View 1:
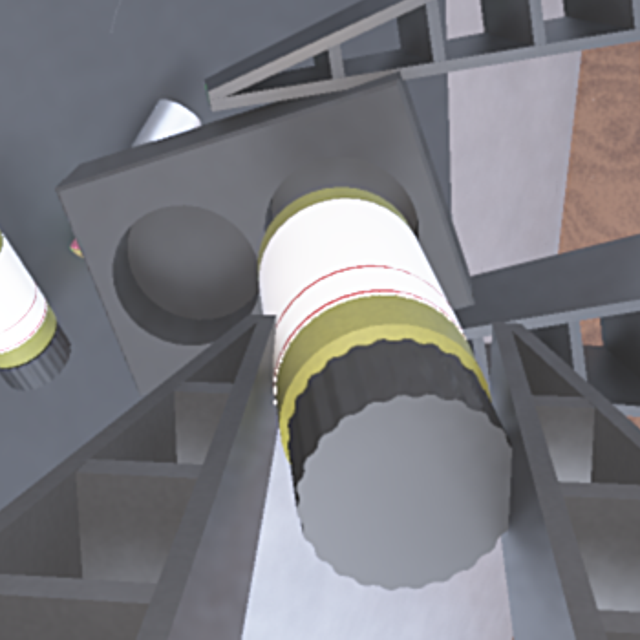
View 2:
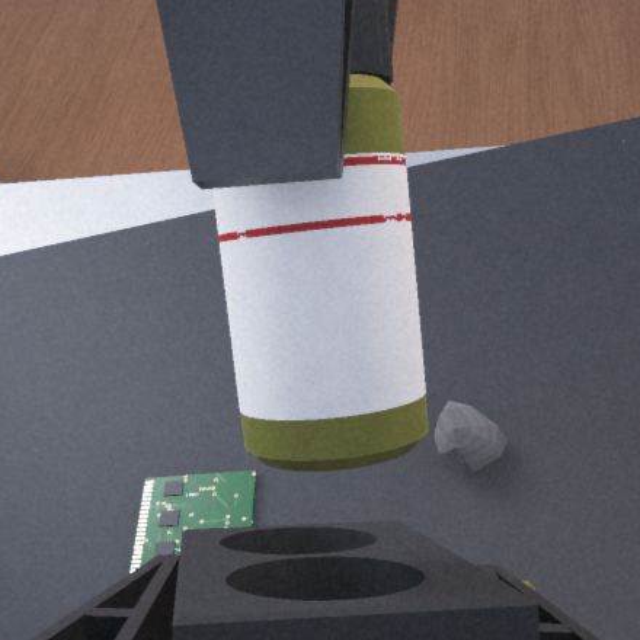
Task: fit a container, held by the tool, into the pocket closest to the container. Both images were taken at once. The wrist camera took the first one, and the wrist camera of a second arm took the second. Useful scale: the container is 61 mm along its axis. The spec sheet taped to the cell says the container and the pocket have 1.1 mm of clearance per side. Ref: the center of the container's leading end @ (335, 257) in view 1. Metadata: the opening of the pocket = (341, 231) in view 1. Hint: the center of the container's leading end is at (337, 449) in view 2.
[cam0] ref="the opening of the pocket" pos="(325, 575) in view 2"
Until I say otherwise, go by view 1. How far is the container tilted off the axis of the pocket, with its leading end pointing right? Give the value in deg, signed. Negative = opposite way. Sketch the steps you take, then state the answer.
Leading end at (335, 257)
50 mm back along its center line: (391, 435)
If it were straight, that would be at (311, 418)
The difference has a component of 81.8 px right
At about 8.46 px/mm, that's 81.8 / 8.46 = 9.7 mm
Its rear end leans asin(9.7 / 50) = 11° that way, so its leading end points left
Final answer: -11
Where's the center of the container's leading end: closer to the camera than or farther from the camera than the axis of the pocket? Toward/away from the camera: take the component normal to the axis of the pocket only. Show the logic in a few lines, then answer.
View 1: leading end at (335, 257), pocket at (341, 231)
View 2: leading end at (337, 449), pocket at (325, 575)
Let g be the gap along the axis, d the offset away from view 1's camera, and s the offset to the right in view 1
s ≈ -0.3 mm
In view 1 it looks 4.4 mm out along the axis: 0.36 g + 0.93 d = 4.4
In view 2 it looks 17.5 mm out along the axis: 0.98 g + 0.07 d - 0.2 s = 17.5
Solving: g = 18.0 mm, d = -2.2 mm
Final answer: Closer
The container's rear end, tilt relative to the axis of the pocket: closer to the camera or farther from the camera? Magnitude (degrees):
Farther, 1 deg
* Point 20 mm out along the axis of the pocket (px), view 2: (321, 435)
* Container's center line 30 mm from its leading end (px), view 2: (315, 237)
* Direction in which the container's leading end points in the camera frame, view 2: [0.11, 0.98, 0.15]
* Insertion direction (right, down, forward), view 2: [0.02, 1.00, -0.02]
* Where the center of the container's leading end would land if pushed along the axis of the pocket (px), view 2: (340, 576)
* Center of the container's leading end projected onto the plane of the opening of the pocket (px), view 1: (341, 219)
